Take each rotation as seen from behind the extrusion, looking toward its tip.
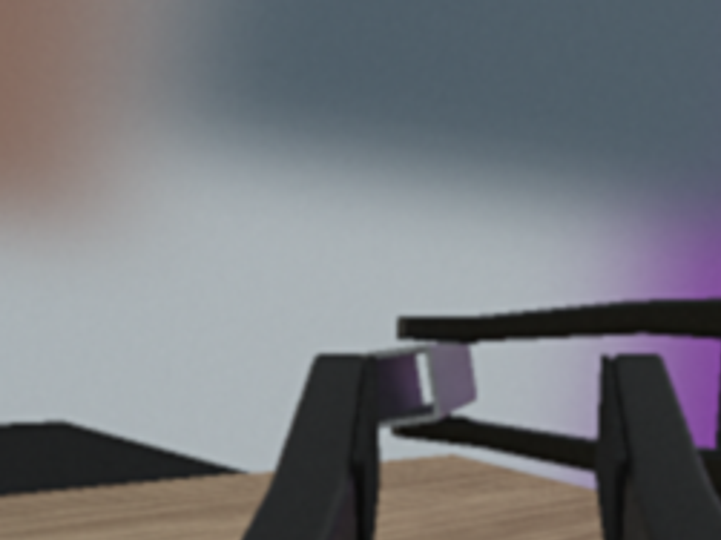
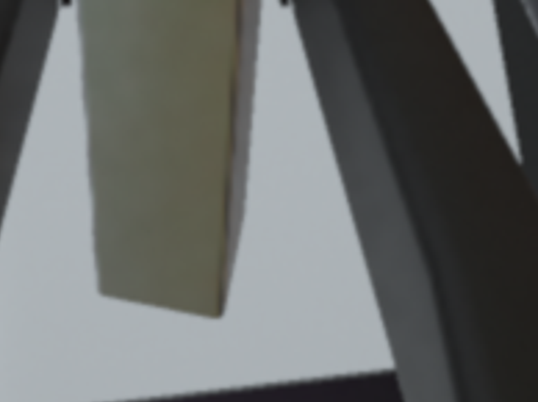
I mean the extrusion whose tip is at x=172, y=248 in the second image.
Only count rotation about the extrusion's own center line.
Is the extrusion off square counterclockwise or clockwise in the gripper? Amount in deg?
12 degrees clockwise
